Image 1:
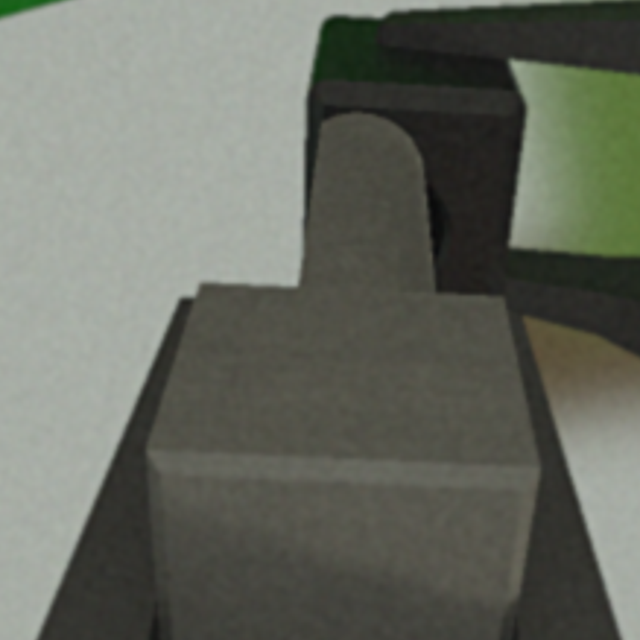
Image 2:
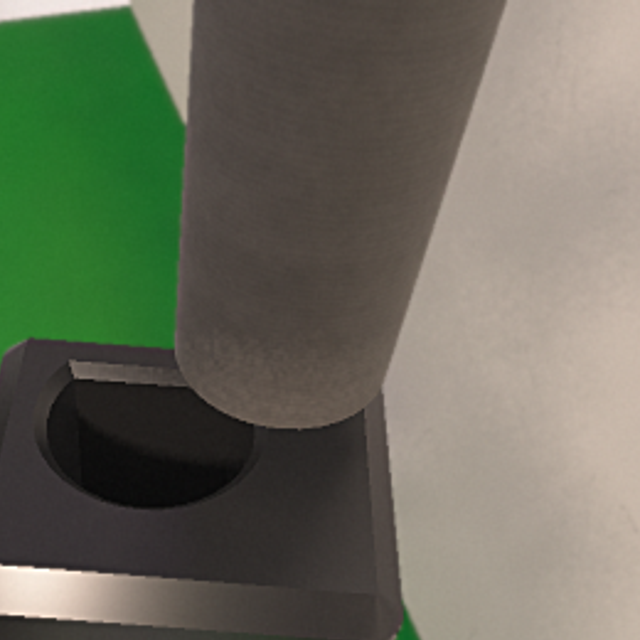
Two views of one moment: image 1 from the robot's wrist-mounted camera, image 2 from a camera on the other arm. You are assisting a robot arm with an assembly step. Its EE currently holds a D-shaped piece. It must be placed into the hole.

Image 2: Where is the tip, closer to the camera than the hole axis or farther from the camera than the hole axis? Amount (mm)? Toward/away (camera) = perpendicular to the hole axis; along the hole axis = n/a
farther, 4.0 mm

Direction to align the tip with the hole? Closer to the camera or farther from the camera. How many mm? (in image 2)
closer, 4.0 mm

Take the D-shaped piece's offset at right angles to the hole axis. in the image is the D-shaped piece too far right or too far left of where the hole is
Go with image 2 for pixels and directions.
too far right
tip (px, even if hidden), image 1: (357, 174)
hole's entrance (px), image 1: (382, 234)
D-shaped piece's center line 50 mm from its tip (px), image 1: (347, 390)
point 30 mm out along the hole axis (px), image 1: (382, 348)
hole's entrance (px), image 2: (151, 418)
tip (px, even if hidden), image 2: (279, 359)
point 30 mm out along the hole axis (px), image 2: (162, 1)
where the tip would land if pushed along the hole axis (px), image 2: (273, 395)
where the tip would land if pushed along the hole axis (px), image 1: (358, 163)

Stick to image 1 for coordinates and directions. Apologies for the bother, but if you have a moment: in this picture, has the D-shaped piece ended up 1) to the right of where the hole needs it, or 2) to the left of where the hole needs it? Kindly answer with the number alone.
2

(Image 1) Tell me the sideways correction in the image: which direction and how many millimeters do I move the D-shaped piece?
Right, 3.3 mm
